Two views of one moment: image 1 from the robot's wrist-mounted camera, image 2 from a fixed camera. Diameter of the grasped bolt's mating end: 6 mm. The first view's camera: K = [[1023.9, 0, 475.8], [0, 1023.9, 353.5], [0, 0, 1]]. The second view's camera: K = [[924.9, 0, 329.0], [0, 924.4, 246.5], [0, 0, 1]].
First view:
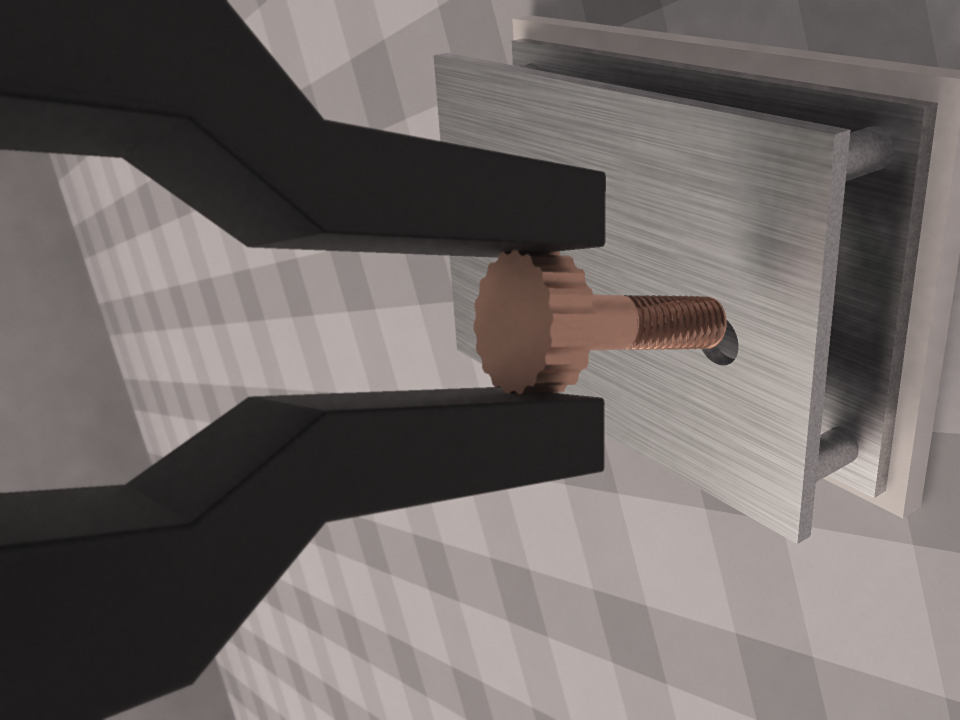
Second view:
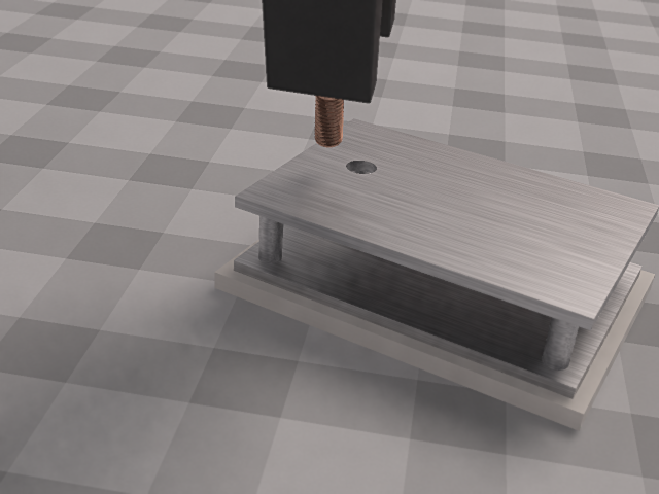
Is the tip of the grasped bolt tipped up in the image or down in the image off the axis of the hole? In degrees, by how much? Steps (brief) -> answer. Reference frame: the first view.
Tip at (709, 322)
20 mm back along its center line: (565, 322)
If it were straight, that would be at (573, 378)
The difference has a component of 54.3 px up in the image
At about 9.74 px/mm, that's 54.3 / 9.74 = 5.6 mm
Its back end leans asin(5.6 / 20) = 16° that way, so its tip points down in the image
So: 16° down

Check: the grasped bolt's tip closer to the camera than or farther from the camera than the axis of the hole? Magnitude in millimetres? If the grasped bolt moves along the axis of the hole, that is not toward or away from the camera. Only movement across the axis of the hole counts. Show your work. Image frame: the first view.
The first view: tip at (709, 322), hole at (717, 339)
The second view: tip at (328, 139), hole at (361, 167)
Let g be the gap along the axis, d the offset away from the first view's camera, and s the offset downward in the first view
s ≈ -2.2 mm
In the first view it looks 0.1 mm out along the axis: 0.74 g + 0.68 d + 0.01 s = 0.1
In the second view it looks -7.5 mm across the axis (right is positive): 0.99 d - 0.17 s = -7.5
Solving: g = 7.5 mm, d = -8.0 mm
So: 8.0 mm closer
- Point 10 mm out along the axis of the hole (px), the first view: (658, 364)
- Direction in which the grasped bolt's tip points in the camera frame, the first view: [0.85, -0.02, 0.52]
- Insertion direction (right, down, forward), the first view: [0.81, -0.30, 0.50]
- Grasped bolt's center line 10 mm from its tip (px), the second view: (329, 101)
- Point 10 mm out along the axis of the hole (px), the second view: (365, 124)
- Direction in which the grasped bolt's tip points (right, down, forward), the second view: [-0.02, 0.68, 0.73]
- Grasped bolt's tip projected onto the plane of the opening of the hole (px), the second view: (326, 170)
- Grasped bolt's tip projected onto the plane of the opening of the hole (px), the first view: (753, 304)
